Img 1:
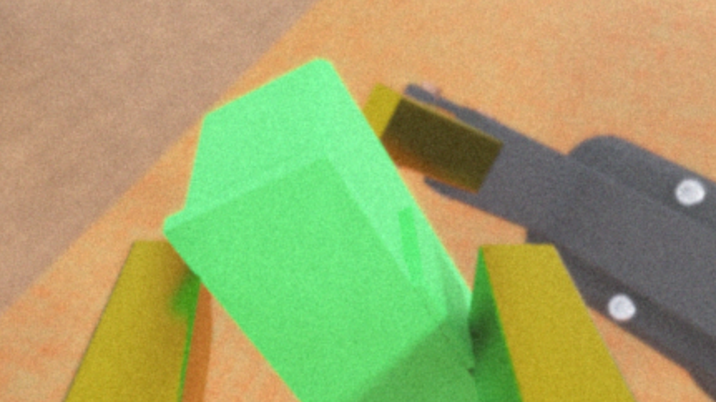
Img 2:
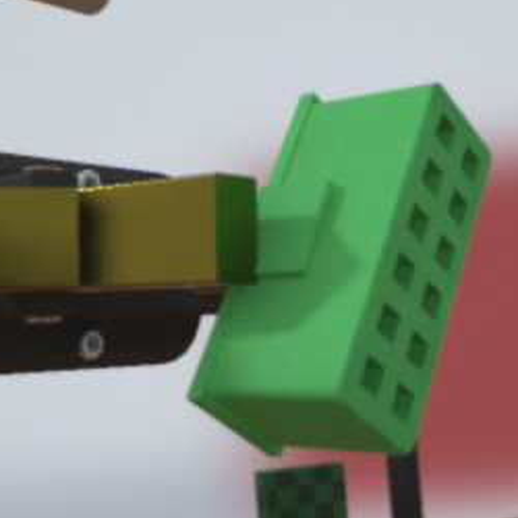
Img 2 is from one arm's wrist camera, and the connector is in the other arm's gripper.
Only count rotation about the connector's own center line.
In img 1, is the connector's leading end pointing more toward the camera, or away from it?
away

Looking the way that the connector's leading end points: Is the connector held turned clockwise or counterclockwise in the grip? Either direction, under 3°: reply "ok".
counterclockwise
